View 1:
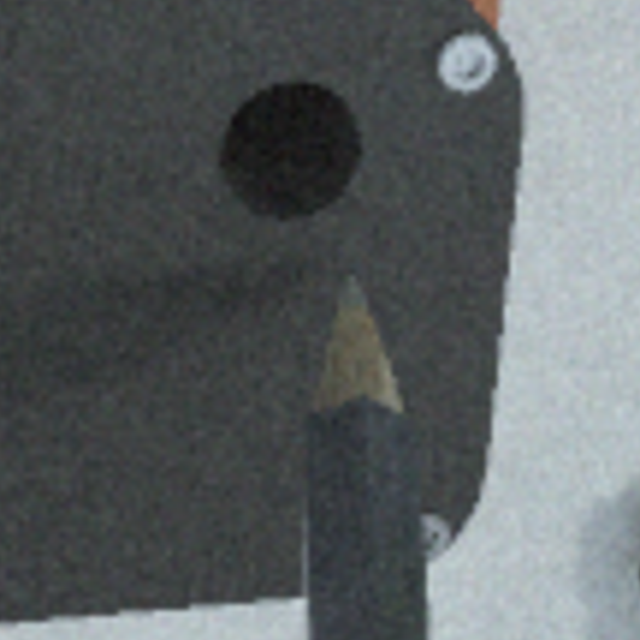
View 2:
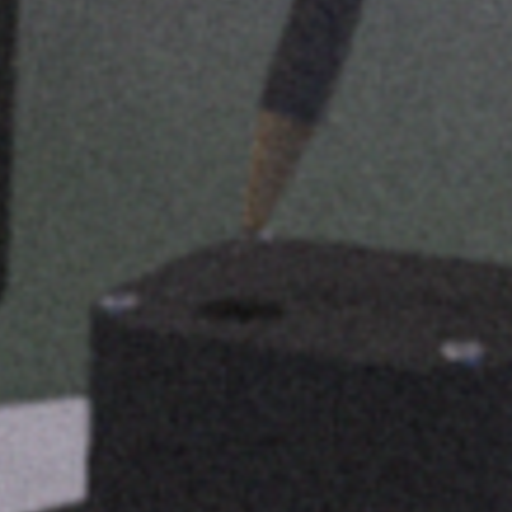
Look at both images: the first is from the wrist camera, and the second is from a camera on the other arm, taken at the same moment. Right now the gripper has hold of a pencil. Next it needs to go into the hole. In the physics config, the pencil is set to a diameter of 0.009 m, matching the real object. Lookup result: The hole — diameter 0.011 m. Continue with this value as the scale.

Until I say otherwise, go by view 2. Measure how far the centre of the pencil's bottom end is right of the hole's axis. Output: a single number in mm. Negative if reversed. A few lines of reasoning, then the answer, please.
Leading end at (239, 263), hole at (241, 310)
Gap along the axis ≈ 3.3 mm
Pushed straight in, it lands at (239, 288)
Its miss has a component of 3.2 px left
Scale that way ≈ 8.07 px/mm
Offset = 3.2 / 8.07 = 0.4 mm
=> -0.4
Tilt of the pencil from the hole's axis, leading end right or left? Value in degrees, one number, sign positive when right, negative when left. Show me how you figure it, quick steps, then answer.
Leading end at (239, 263)
30 mm back along its center line: (315, 40)
If it were straight, that would be at (248, 29)
The difference has a component of 68.0 px right
At about 7.95 px/mm, that's 68.0 / 7.95 = 8.6 mm
Its back end leans asin(8.6 / 30) = 17° that way, so its leading end points left
=> -17
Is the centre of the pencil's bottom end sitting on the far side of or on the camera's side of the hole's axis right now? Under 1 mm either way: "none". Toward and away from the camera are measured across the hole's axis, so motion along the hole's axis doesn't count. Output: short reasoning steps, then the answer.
View 2: leading end at (239, 263), hole at (241, 310)
View 1: leading end at (352, 280), hole at (291, 151)
Let g be the gap along the axis, d the offset away from view 2's camera, and s the offset to the right in view 2
s ≈ -0.4 mm
In view 2 it looks 5.9 mm out along the axis: 0.96 g + 0.27 d = 5.9
In view 1 it looks 10.6 mm out along the axis: 0.45 g + 0.88 d - 0.16 s = 10.6
Solving: g = 3.2 mm, d = 10.3 mm
=> Far side
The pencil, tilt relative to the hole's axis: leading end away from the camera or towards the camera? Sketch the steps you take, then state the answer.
If it were straight, the pencil would be seen about 76° from end-on
It's seen about 81° from end-on
Its back end leans 81 - 76 = 5° away from the camera, so its leading end points towards the camera
=> Towards
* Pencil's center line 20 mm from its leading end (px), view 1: (359, 447)
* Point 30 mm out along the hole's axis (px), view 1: (404, 327)
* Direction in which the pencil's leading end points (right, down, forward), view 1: [-0.04, -0.69, 0.72]
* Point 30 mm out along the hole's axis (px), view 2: (250, 66)
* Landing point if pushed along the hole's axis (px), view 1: (341, 262)
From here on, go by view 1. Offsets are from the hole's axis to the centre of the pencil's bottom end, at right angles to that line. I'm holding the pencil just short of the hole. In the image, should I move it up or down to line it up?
up
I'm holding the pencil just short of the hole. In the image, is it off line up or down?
down
